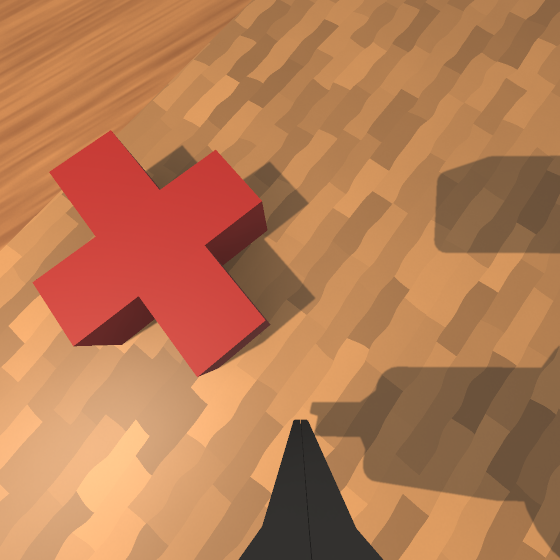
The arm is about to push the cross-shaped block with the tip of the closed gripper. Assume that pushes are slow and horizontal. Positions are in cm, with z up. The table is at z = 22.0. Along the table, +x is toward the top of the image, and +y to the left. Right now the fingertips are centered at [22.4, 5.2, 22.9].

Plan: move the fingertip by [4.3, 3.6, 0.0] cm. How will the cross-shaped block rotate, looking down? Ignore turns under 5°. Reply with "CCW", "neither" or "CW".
neither

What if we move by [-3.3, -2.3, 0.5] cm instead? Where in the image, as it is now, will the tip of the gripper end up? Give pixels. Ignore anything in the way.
[374, 541]

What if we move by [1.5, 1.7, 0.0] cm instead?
[254, 378]

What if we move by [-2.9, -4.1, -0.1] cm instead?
[420, 513]
